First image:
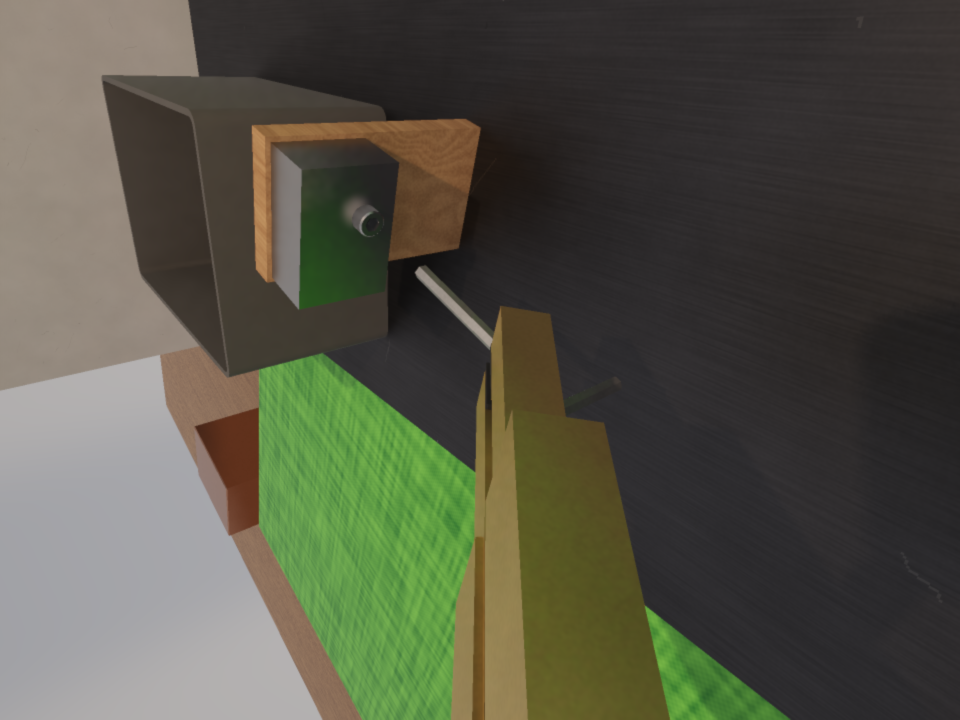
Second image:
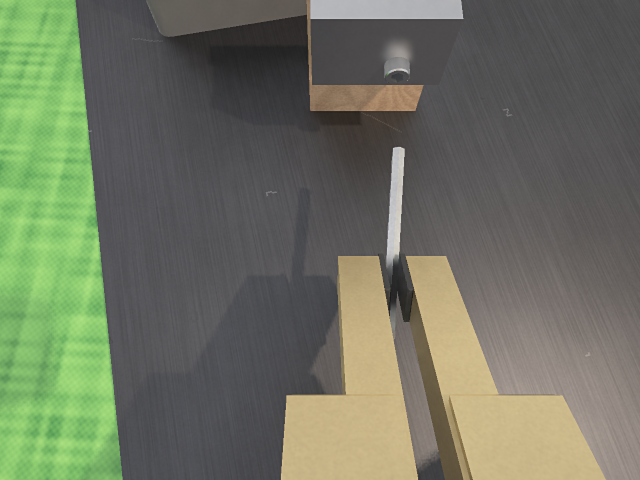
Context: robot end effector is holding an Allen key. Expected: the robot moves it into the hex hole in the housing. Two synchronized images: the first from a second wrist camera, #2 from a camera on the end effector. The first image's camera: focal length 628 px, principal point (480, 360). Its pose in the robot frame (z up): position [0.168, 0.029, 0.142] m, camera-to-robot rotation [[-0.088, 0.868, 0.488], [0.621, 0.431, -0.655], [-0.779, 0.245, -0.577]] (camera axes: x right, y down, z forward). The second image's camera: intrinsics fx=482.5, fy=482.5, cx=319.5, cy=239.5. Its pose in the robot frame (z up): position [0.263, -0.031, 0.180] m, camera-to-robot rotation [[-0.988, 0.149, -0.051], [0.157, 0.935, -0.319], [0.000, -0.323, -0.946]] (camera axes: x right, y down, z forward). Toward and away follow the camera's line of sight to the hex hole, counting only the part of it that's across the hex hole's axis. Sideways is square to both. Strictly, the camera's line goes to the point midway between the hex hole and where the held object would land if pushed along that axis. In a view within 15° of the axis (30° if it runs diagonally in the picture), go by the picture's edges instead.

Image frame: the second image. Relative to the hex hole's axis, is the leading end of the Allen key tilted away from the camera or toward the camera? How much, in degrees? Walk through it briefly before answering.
If it were straight, the Allen key would be seen about 61° from end-on
It's seen about 62° from end-on
Its back end leans 62 - 61 = 1° away from the camera, so its leading end points toward the camera
So: 1° toward
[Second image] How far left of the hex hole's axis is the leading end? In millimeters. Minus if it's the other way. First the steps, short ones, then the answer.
Leading end at (398, 149), hex hole at (397, 77)
Gap along the axis ≈ 25.2 mm
Pushed straight in, it lands at (394, 77)
Its miss has a component of 3.2 px left
Scale that way ≈ 3.26 px/mm
Offset = 3.2 / 3.26 = 1.0 mm
So: +1.0
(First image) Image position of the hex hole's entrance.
(372, 224)
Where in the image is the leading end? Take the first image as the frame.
(420, 270)
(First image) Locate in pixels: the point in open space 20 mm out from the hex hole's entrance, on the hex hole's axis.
(410, 258)
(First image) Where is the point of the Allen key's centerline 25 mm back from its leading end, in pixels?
(479, 328)
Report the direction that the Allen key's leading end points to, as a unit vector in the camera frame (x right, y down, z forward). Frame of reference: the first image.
[-0.61, -0.63, 0.49]
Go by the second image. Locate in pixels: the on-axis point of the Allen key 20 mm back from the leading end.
(394, 212)
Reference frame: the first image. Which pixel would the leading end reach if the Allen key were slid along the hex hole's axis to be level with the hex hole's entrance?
(372, 228)
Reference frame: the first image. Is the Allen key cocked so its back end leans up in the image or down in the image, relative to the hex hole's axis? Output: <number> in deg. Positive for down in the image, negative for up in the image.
+3
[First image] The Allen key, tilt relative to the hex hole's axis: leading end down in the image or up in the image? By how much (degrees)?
3° up
